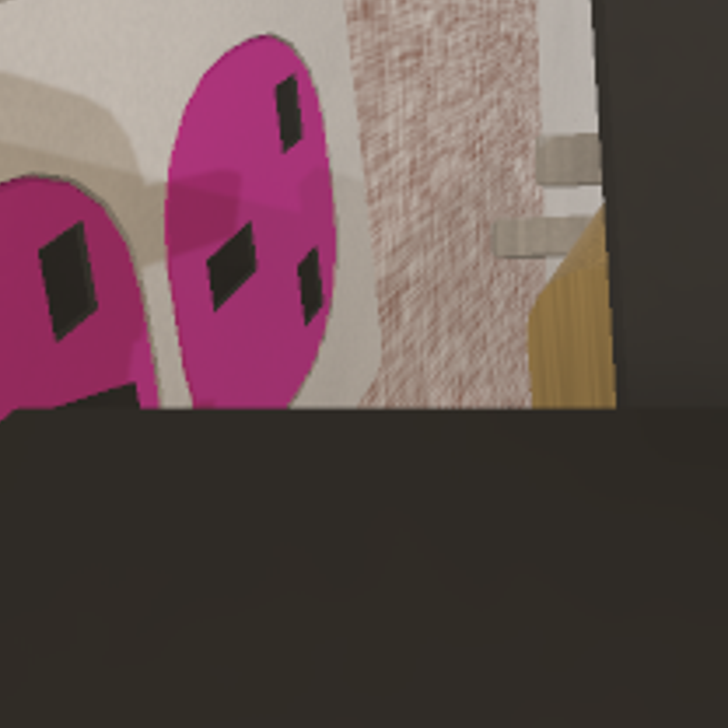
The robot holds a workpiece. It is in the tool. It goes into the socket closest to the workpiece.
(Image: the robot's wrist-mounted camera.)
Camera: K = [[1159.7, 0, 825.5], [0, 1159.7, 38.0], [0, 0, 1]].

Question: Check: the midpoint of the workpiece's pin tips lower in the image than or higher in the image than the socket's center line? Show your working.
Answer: Tip at [517, 243], socket at [264, 234]
Gap along the axis ≈ 25.5 mm
Pushed straight in, it lands at [302, 246]
Its miss has a component of 11.9 px down in the image
Scale that way ≈ 8.86 px/mm
Offset = 11.9 / 8.86 = 1.3 mm
Answer: Lower
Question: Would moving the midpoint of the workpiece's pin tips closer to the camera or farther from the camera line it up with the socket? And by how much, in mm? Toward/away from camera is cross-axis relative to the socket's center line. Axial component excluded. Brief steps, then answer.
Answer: Tip at [517, 243], socket at [264, 234]
Gap along the axis ≈ 25.5 mm
Pushed straight in, it lands at [302, 246]
Its miss has a component of 38.2 px farther from the camera
Scale that way ≈ 3.81 px/mm
Offset = 38.2 / 3.81 = 10.0 mm
Answer: Closer, 10.0 mm
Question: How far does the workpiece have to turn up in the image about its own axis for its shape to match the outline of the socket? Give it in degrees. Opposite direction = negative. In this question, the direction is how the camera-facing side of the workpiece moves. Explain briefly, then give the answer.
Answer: Across its tip, its midline runs from [516, 366] to [519, 126]
Matched to the socket, that would run from [530, 349] to [504, 132]
So it's rolled about 28° up in the image
Answer: -28
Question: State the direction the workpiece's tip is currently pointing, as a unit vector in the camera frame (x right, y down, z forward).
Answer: [-1.00, 0.04, -0.01]
